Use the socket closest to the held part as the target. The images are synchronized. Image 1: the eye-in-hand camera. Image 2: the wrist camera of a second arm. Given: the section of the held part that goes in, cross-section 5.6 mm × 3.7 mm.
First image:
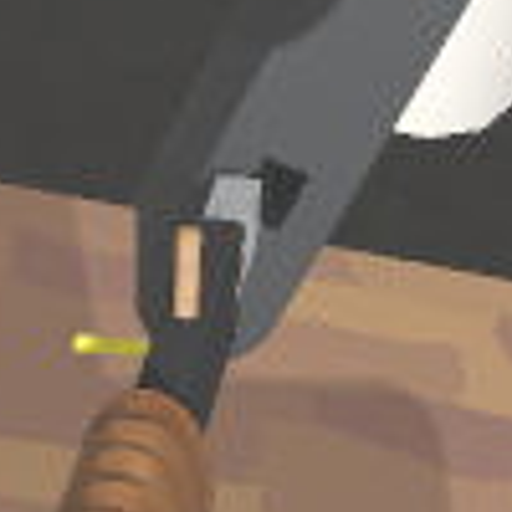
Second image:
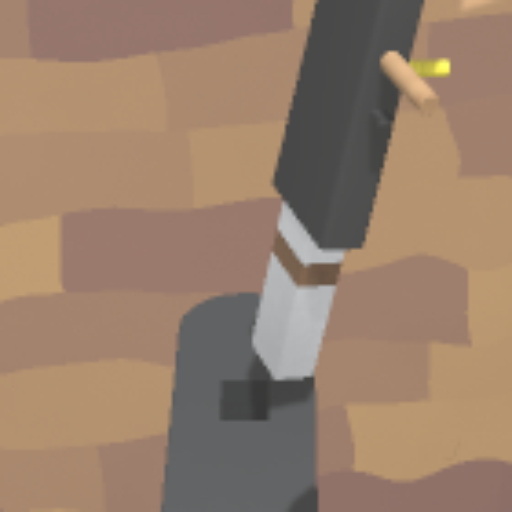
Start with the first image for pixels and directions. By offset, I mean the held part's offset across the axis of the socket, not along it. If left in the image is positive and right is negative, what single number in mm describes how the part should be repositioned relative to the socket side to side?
-3 mm
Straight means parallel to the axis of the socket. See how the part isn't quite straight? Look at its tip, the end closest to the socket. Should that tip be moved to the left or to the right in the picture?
Left
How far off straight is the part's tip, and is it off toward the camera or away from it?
7°, away from the camera
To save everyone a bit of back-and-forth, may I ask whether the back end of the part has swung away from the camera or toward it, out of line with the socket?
Toward
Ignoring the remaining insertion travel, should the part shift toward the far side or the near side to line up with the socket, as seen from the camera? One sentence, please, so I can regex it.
It should shift toward the far side.
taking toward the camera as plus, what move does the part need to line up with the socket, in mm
-2 mm
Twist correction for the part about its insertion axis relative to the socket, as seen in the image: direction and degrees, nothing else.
clockwise 24°
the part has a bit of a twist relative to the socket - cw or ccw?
ccw
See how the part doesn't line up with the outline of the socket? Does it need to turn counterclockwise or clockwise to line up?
clockwise
